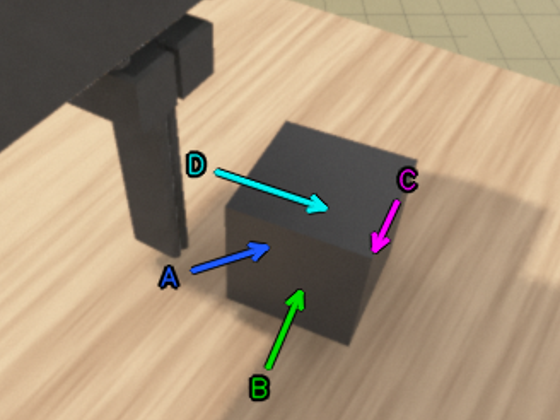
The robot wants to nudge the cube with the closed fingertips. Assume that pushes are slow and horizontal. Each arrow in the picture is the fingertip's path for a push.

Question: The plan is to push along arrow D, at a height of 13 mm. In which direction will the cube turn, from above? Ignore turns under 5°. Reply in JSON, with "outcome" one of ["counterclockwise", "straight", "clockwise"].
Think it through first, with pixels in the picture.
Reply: The push goes from (217, 172) to (324, 207).
In the picture, it goes mostly right.
The center of mass is at (317, 233). Projected to the push's height, it's at (314, 249).
The push's line passes above the center of mass.
Pushing right, above the center of mass, turns it clockwise.
Answer: {"outcome": "clockwise"}
